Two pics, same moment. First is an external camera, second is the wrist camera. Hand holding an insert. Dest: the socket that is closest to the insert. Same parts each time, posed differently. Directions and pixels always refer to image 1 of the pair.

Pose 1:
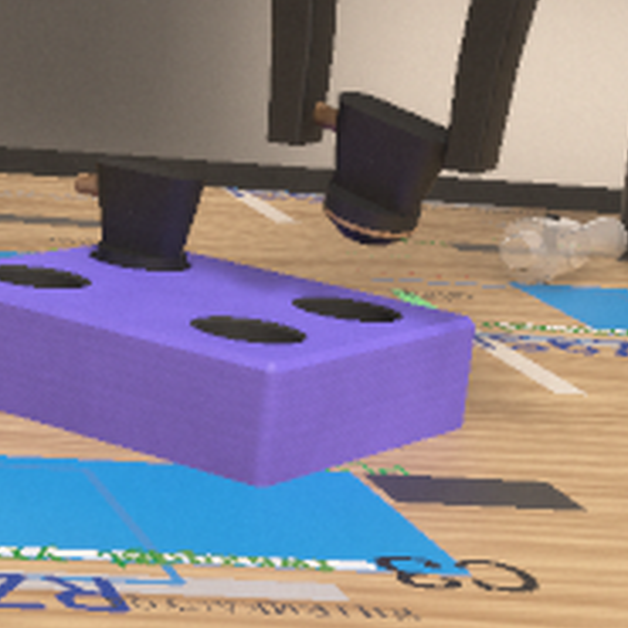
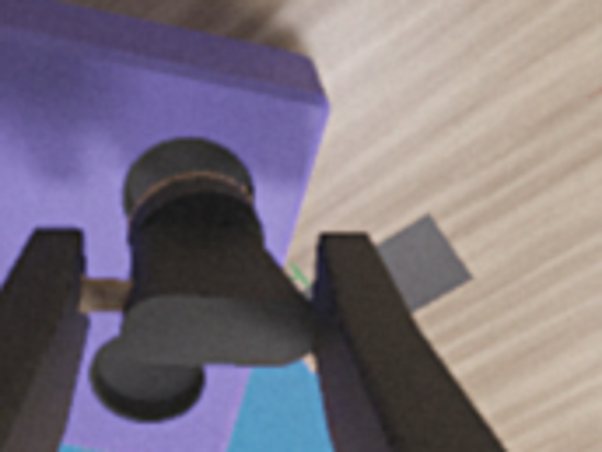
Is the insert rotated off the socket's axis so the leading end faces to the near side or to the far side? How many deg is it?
11.9° to the far side
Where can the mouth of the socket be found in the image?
[347, 309]
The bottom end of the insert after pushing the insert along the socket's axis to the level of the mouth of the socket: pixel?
[355, 306]

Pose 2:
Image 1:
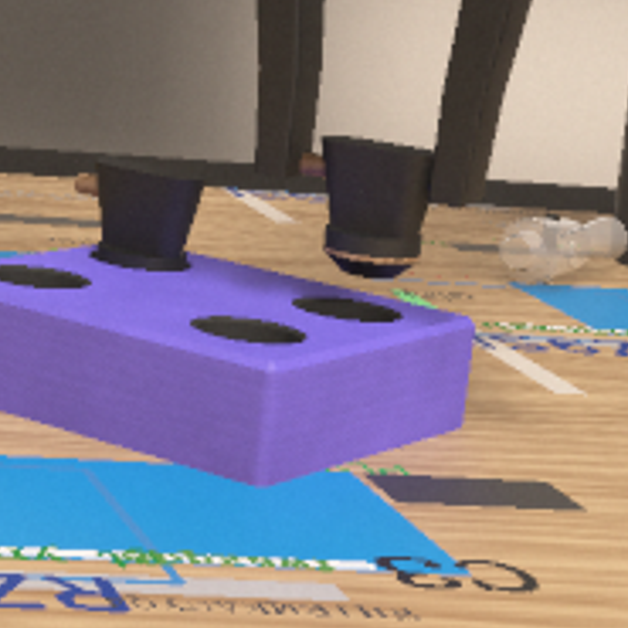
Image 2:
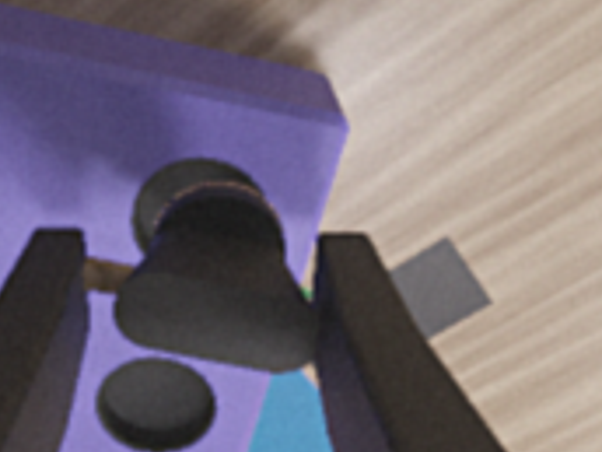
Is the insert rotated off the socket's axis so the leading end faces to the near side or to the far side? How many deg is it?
0.2° to the near side
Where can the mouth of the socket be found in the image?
[347, 309]
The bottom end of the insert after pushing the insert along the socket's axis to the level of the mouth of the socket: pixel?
[364, 310]

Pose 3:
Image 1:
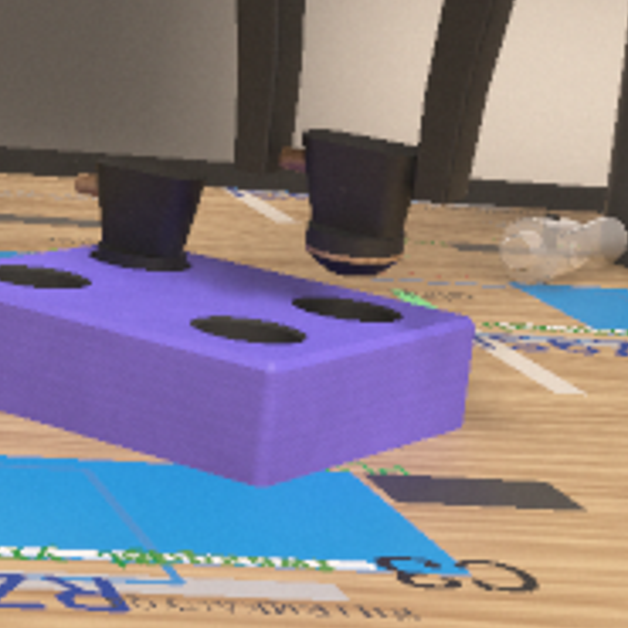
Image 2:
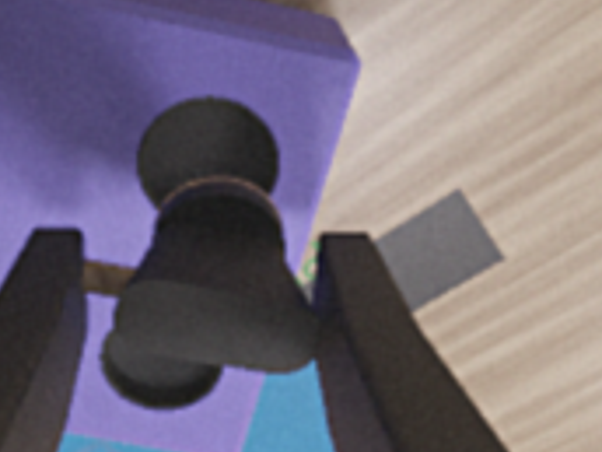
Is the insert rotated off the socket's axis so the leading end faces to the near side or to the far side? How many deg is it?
4.1° to the far side
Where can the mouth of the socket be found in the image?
[347, 309]
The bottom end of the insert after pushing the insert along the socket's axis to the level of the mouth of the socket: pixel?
[346, 314]

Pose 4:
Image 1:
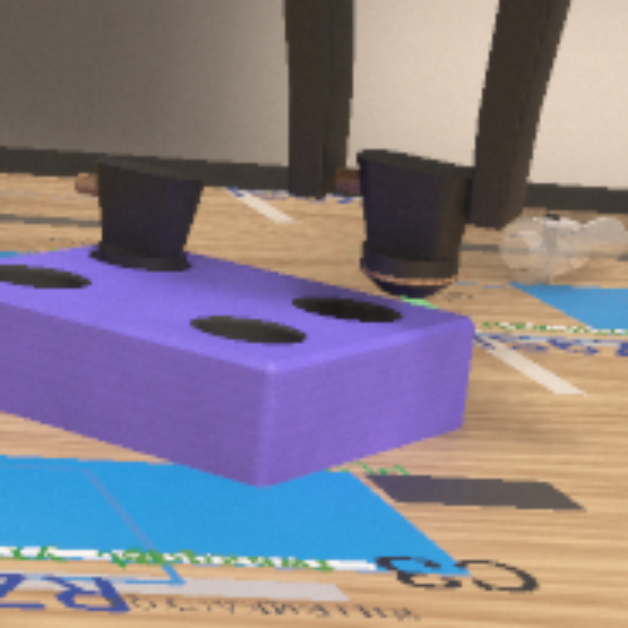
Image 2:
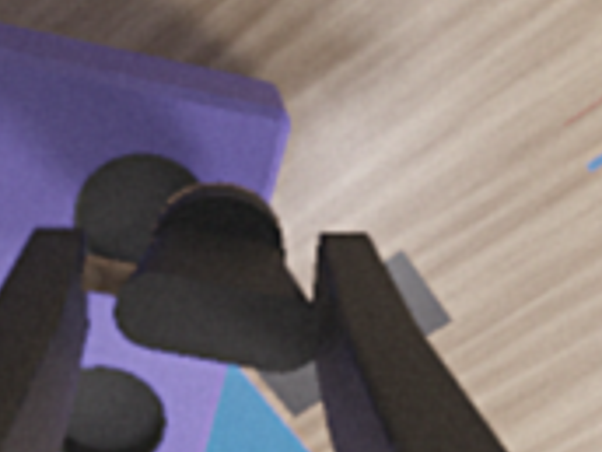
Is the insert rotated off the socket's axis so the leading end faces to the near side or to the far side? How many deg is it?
5.6° to the far side
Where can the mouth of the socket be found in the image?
[347, 309]
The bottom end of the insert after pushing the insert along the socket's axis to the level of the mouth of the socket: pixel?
[403, 319]

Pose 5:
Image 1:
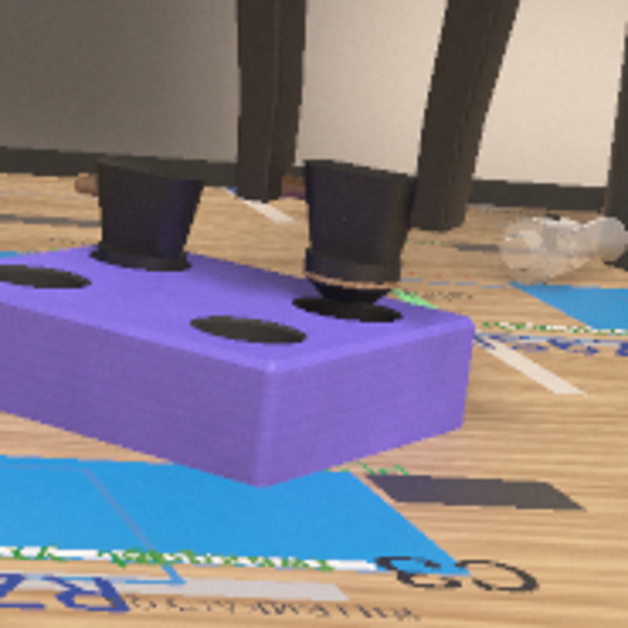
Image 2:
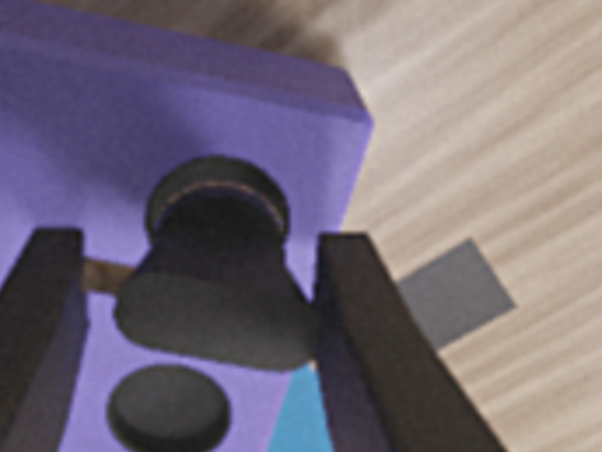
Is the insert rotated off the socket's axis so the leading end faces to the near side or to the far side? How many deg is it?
0.0°
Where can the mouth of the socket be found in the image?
[347, 309]
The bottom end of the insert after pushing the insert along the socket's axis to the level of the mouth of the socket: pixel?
[347, 309]

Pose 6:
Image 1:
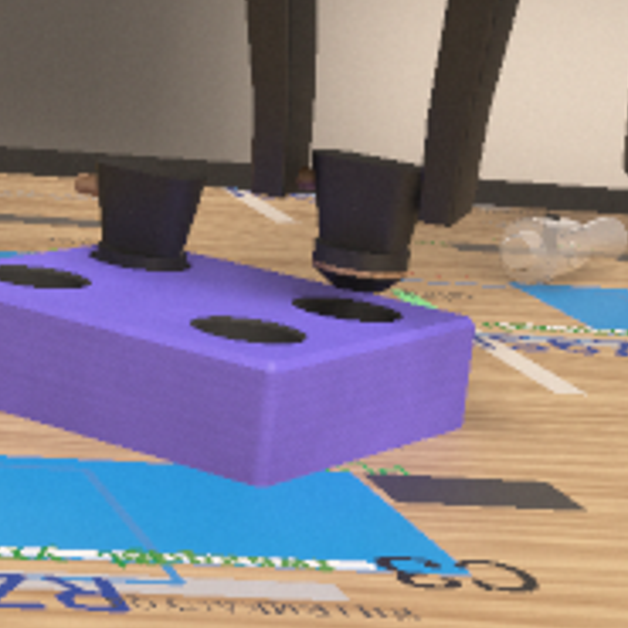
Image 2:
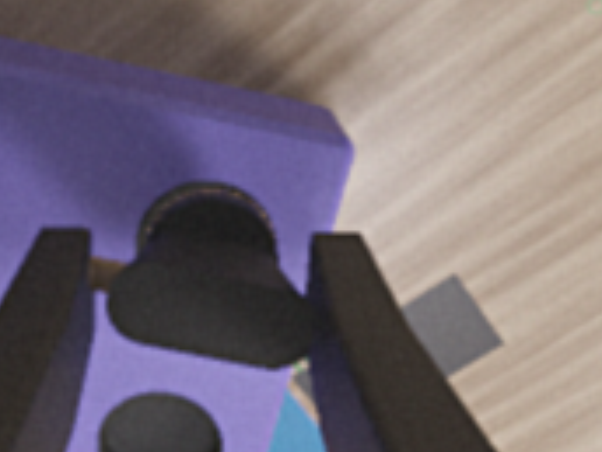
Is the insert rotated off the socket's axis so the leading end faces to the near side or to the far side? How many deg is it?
0.0°
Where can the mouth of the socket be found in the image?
[347, 309]
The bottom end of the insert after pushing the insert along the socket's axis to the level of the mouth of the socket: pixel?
[354, 308]
